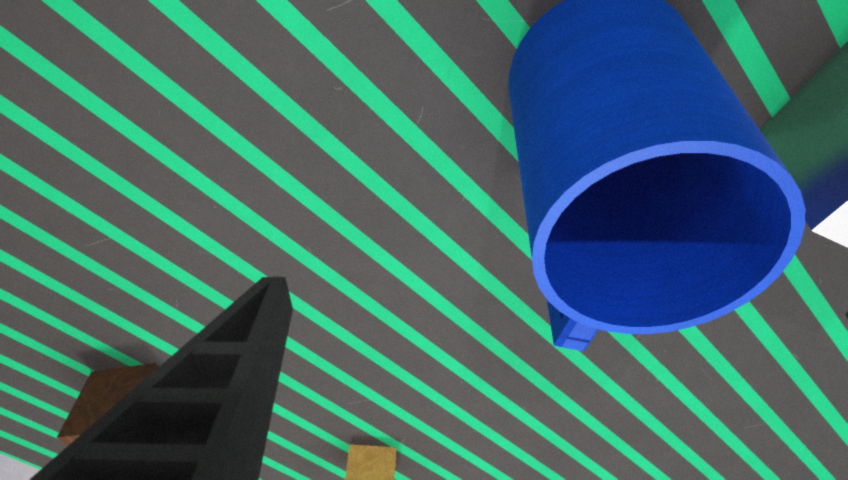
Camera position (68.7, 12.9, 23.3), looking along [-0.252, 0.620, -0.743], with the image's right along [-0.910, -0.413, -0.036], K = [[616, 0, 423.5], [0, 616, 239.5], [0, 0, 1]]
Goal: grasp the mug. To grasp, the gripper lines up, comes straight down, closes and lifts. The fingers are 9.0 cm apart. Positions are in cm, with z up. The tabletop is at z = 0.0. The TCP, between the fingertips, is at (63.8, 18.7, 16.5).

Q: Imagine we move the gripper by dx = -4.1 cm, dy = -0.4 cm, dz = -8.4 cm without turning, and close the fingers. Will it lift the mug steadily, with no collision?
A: No.
